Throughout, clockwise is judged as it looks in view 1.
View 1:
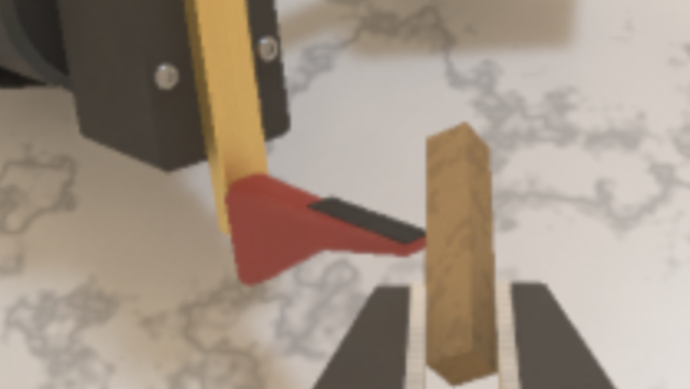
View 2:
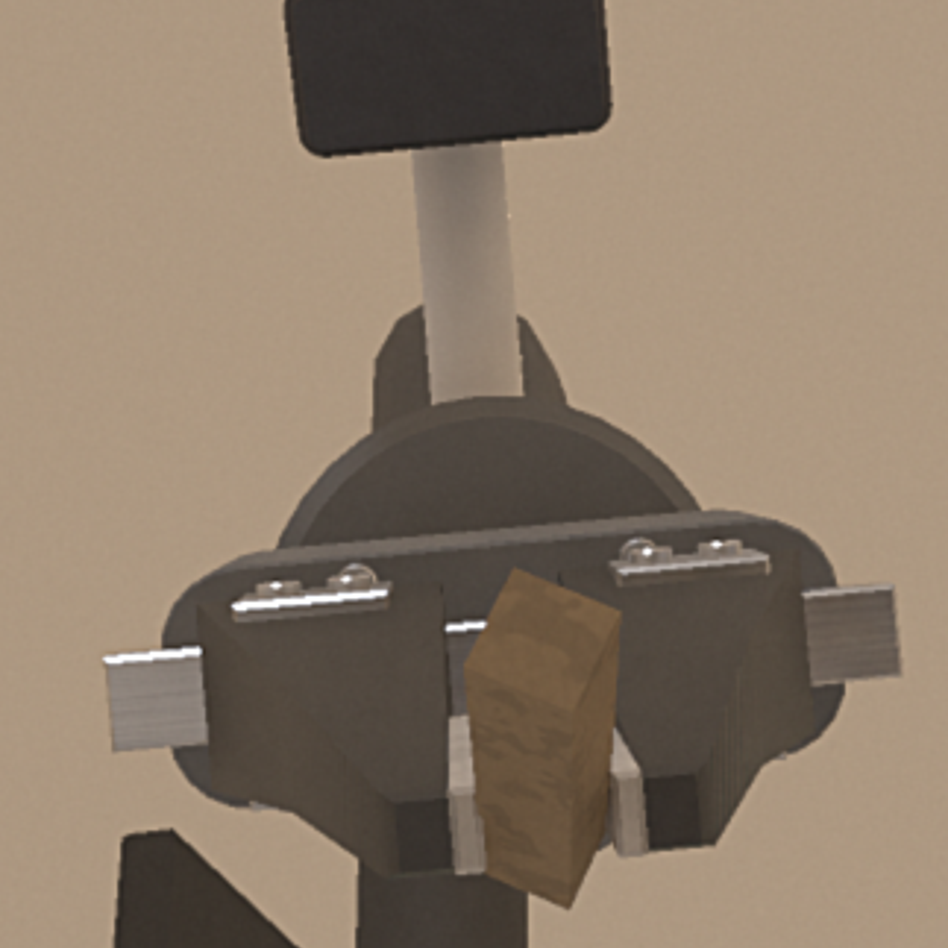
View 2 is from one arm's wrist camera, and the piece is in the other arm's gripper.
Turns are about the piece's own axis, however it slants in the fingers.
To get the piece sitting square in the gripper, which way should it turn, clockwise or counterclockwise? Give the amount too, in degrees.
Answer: clockwise, 30°

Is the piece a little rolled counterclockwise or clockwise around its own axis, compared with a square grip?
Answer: counterclockwise
